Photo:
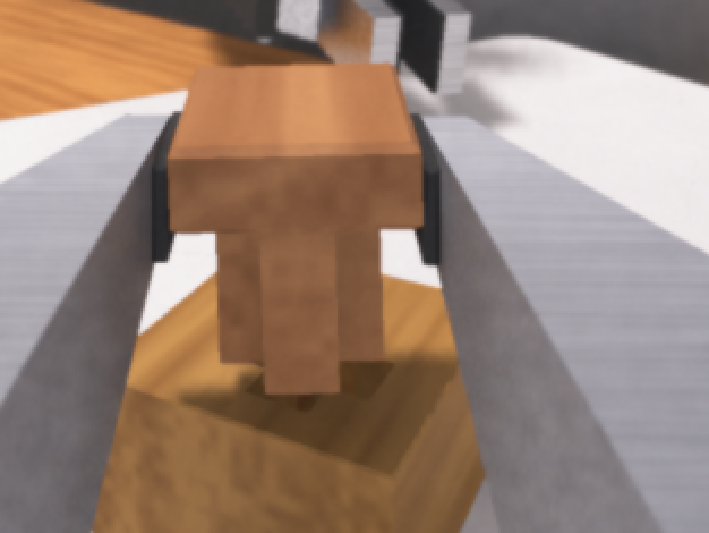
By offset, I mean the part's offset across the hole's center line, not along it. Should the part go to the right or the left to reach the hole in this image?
The right
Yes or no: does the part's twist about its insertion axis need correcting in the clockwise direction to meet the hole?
Yes
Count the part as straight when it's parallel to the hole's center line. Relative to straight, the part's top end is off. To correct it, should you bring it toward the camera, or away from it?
away
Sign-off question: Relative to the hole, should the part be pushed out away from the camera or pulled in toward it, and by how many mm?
Out away from the camera, 6.6 mm
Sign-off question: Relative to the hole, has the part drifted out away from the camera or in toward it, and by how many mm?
In toward the camera, 6.6 mm
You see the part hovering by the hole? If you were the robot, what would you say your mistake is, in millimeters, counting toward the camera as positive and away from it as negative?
+6.6 mm
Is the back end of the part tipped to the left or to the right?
left
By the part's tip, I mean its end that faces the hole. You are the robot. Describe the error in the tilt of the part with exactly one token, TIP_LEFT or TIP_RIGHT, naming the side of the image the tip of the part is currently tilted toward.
TIP_RIGHT
